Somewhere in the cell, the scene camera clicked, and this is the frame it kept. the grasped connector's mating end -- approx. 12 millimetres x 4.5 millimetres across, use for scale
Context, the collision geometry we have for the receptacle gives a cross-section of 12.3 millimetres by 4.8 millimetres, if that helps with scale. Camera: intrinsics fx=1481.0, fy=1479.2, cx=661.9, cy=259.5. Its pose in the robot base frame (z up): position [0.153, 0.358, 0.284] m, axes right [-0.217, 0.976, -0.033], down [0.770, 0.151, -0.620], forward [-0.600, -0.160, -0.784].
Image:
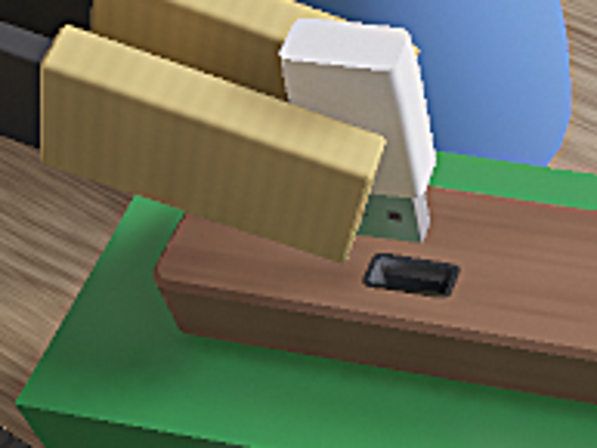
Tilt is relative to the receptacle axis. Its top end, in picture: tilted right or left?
right
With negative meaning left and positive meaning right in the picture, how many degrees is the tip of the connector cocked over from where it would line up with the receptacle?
-2°
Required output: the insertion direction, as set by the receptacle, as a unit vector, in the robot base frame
[0.00, 0.00, -1.00]
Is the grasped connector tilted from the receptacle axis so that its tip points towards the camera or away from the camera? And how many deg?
1° towards
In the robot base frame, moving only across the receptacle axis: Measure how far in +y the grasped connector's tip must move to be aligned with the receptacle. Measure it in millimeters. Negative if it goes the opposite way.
+2
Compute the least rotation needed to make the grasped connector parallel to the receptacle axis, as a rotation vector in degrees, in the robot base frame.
[1, 1, 0]
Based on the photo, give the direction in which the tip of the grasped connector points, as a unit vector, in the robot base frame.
[0.02, -0.02, -1.00]
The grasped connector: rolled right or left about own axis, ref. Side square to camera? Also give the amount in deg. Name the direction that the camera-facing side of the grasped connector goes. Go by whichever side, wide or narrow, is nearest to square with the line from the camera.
26° left
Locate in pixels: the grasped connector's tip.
[387, 227]
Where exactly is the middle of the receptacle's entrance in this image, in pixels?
[411, 275]
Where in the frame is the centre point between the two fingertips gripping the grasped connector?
[381, 156]
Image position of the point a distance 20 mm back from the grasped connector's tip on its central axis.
[365, 132]
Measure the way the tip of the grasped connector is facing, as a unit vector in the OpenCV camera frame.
[0.01, 0.63, 0.77]
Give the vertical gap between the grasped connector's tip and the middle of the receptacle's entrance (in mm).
11
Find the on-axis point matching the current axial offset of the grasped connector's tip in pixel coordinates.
[398, 228]
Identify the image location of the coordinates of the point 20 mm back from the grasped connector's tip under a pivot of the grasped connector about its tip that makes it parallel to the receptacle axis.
[360, 134]
